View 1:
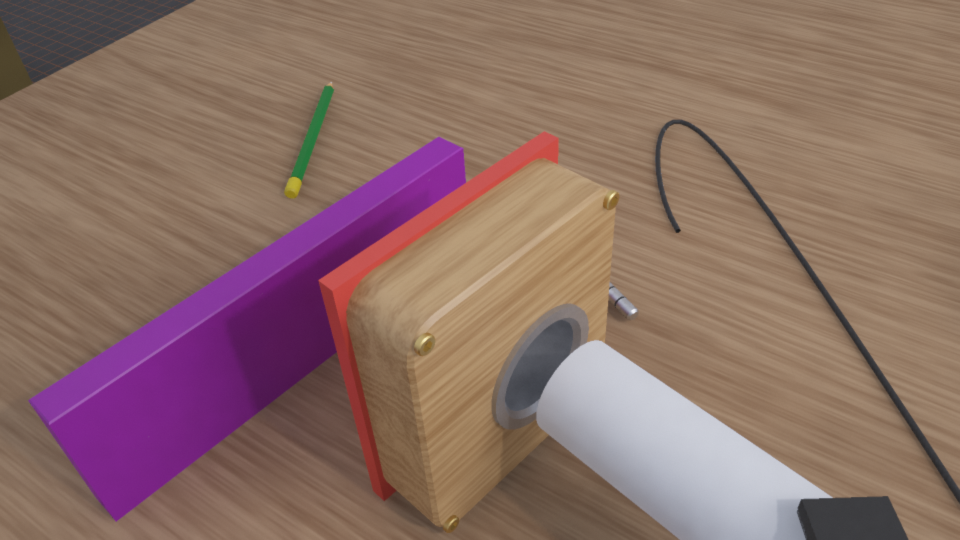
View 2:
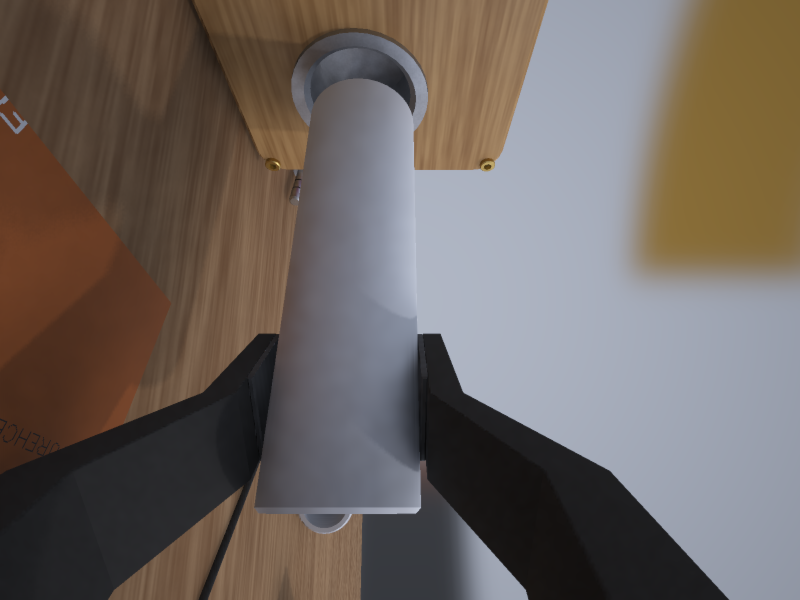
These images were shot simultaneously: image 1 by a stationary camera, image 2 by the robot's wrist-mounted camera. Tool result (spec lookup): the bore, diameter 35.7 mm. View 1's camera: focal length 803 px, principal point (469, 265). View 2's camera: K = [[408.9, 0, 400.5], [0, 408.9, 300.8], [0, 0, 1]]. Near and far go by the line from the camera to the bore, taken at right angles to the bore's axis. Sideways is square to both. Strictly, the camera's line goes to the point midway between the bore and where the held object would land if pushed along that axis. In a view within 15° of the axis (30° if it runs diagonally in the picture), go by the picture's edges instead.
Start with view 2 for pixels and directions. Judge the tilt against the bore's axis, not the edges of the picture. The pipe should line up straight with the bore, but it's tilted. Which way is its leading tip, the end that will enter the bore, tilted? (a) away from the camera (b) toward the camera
a
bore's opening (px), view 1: (544, 369)
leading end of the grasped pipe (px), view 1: (573, 385)
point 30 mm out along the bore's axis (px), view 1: (615, 417)
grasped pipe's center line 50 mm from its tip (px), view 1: (700, 479)
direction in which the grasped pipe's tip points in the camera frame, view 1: [-0.68, -0.47, 0.57]
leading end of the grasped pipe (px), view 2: (362, 125)
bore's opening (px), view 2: (360, 100)
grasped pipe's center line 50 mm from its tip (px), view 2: (355, 246)
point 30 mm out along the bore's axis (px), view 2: (356, 165)
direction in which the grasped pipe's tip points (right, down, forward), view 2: [0.00, -0.89, 0.45]
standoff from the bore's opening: 1.2 cm
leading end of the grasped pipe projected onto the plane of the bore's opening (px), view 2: (364, 100)
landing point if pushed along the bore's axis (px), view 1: (544, 366)
